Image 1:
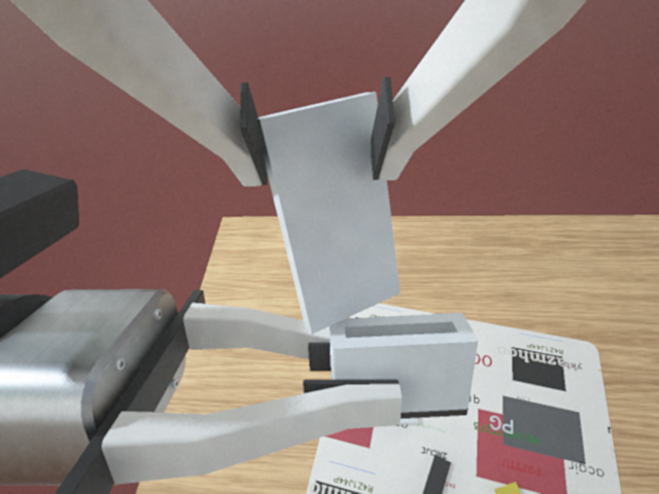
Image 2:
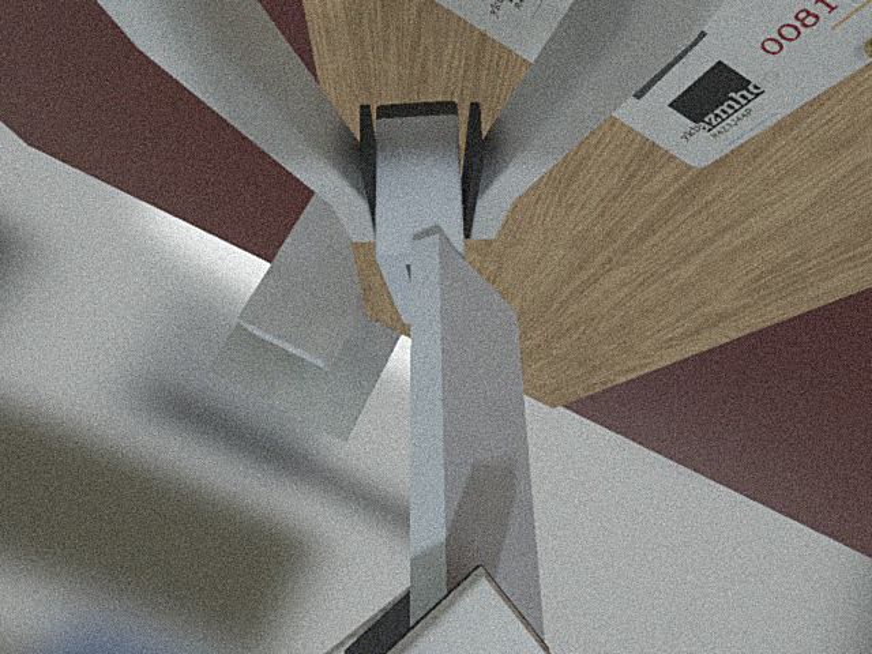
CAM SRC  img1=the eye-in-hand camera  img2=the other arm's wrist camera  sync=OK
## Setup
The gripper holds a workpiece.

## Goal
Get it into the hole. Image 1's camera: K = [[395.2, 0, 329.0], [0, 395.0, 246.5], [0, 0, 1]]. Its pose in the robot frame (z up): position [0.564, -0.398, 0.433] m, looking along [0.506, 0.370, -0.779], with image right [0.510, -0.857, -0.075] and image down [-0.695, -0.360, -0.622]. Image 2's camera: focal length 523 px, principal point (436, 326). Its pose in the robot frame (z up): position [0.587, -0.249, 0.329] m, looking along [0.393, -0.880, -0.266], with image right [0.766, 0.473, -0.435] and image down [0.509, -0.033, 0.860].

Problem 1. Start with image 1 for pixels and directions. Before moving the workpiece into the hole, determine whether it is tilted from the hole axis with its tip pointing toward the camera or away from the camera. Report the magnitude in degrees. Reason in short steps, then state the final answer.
Tip at (354, 309)
50 mm back along its center line: (334, 200)
If it were straight, that would be at (353, 198)
The difference has a component of 1.0 px toward the camera
At about 0.82 px/mm, that's 1.0 / 0.82 = 1.2 mm
Its tail end leans asin(1.2 / 50) = 1° that way, so its tip points away from the camera
=> Away, 1 degree
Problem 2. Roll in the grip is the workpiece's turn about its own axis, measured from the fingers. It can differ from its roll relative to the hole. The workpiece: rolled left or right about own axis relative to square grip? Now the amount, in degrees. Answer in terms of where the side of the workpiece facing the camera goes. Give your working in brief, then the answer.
Across its tip, its midline runs from (308, 330) to (396, 290)
Square in the fingers, that would run from (304, 318) to (405, 301)
So it's rolled about 26° right
=> Right, 26 degrees
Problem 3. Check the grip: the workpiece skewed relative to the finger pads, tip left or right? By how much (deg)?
Right, 8 degrees
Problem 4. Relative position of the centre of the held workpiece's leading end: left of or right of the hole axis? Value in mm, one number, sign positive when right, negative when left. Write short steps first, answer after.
Tip at (354, 309), hole at (400, 329)
Gap along the axis ≈ 3.1 mm
Pushed straight in, it lands at (354, 316)
Its miss has a component of 46.1 px left
Scale that way ≈ 2.4 px/mm
Offset = 46.1 / 2.4 = 19.2 mm
=> -19.2
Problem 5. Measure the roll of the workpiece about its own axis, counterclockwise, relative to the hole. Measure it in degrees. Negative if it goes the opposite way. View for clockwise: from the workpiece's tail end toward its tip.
26
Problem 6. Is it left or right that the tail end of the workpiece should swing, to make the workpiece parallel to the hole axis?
Right
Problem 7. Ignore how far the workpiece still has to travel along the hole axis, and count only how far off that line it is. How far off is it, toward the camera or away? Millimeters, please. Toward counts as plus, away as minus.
-8.5 mm
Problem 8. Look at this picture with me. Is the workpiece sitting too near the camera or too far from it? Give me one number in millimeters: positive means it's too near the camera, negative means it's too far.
-8.5 mm
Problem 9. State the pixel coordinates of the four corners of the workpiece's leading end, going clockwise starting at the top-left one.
(305, 327), (391, 288), (400, 293), (311, 334)
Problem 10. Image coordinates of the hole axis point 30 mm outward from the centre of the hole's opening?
(403, 263)
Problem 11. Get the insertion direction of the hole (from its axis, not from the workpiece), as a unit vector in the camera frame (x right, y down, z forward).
[0.04, 0.91, 0.41]
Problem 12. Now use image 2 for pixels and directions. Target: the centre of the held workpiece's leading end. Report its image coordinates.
(470, 281)
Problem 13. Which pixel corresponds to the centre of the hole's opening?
(428, 294)
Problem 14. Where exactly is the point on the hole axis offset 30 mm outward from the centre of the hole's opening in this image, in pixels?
(430, 404)
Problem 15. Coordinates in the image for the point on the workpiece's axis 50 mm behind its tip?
(481, 501)
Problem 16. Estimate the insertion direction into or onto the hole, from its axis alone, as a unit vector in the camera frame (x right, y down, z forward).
[-0.03, -0.97, 0.26]
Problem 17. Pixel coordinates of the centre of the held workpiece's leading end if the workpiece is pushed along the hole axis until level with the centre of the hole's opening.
(470, 268)
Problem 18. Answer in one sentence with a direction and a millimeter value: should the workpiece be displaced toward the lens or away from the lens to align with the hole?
It should be displaced 17.9 mm away from the lens.
